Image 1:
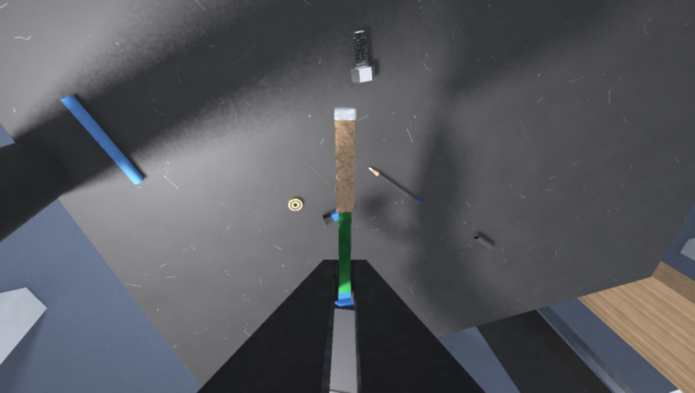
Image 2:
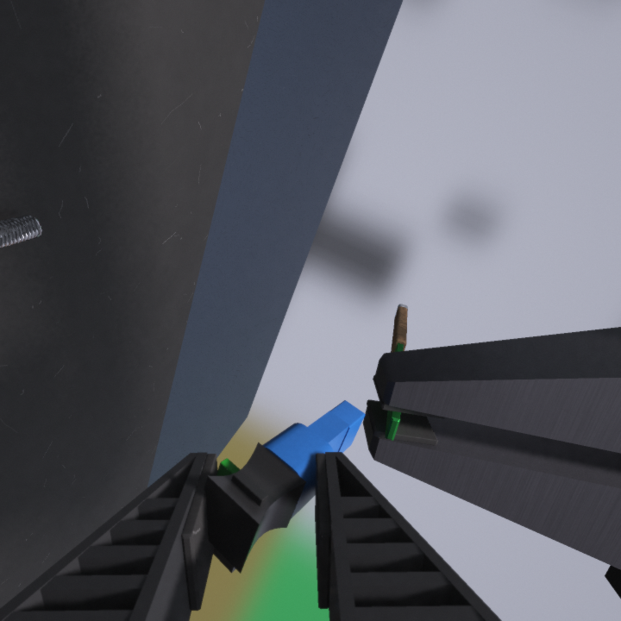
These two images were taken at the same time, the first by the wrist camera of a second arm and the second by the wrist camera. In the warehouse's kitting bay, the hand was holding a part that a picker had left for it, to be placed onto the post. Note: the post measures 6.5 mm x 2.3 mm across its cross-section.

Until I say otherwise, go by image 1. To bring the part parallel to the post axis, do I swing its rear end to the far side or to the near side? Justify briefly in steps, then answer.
Leading end at x=345, y=281
30 mm back along its center line: x=345, y=300
If it were straight, that would be at x=344, y=315
The difference has a component of 12.7 px to the far side
At about 1.17 px/mm, that's 12.7 / 1.17 = 10.9 mm
Its rear end leans asin(10.9 / 30) = 21° that way, so its leading end points to the near side
So: near side
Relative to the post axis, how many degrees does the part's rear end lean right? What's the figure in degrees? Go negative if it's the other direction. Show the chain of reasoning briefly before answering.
Leading end at x=345, y=281
30 mm back along its center line: x=345, y=300
If it were straight, that would be at x=344, y=315
The difference has a component of 0.6 px right
At about 1.46 px/mm, that's 0.6 / 1.46 = 0.4 mm
Its rear end leans asin(0.4 / 30) = 1° that way, so its leading end points left
So: 1
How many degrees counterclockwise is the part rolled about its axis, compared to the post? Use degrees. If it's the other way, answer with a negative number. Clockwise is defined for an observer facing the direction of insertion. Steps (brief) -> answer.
Across its leading end, its midline runs from x=336, y=282 to x=353, y=279
Matched to the post, that would run from x=336, y=281 to x=353, y=281
So it's rolled about 8° clockwise
So: -8
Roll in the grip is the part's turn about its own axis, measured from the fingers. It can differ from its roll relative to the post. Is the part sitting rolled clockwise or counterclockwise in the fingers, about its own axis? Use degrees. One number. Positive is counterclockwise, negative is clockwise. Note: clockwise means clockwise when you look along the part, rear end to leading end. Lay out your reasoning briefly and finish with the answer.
Across its leading end, its midline runs from x=336, y=282 to x=353, y=279
Square in the fingers, that would run from x=336, y=279 to x=353, y=282
So it's rolled about 21° clockwise
So: -21
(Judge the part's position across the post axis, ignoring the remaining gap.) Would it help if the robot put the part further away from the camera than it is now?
No
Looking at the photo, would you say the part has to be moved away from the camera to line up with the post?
No
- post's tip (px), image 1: x=344, y=292
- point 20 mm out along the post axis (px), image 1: x=344, y=316
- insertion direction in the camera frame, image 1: [0.01, -0.89, -0.45]
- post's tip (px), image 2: x=392, y=430
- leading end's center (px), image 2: x=348, y=422
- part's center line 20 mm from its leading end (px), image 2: x=303, y=459
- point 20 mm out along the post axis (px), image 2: x=388, y=481
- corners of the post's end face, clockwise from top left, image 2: x=392, y=418, x=399, y=421, x=392, y=441, x=385, y=438
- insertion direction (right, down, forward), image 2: [0.22, -0.28, 0.93]
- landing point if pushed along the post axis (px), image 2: x=349, y=418
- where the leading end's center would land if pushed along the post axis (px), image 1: x=345, y=278
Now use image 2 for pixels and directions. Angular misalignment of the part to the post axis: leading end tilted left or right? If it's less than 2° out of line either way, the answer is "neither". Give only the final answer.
right
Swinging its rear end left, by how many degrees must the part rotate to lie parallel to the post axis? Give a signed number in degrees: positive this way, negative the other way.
-21
